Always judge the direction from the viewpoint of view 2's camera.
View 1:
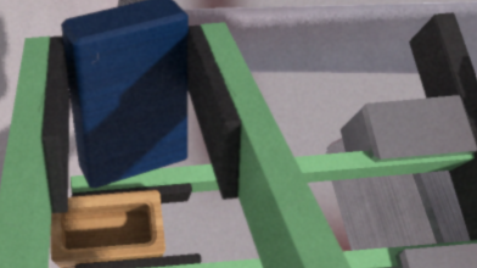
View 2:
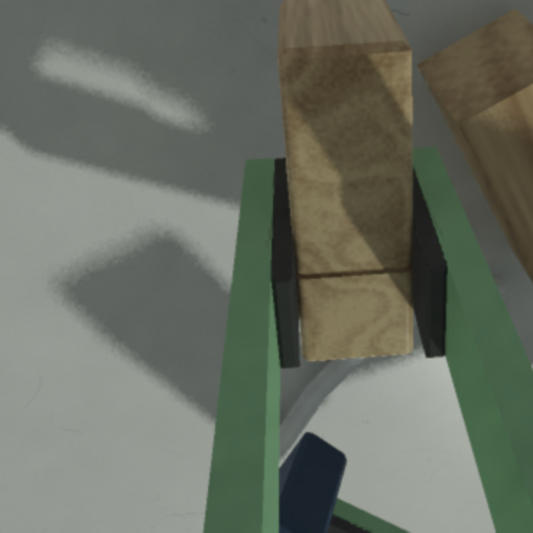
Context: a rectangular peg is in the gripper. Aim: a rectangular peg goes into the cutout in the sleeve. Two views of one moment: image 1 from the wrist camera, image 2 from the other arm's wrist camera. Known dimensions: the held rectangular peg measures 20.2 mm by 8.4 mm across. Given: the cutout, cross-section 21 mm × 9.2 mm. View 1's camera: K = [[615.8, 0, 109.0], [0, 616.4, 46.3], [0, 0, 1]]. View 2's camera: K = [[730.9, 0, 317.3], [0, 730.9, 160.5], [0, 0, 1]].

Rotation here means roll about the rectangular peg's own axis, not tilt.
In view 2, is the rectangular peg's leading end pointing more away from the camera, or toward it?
toward
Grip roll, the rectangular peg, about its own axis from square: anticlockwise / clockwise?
clockwise
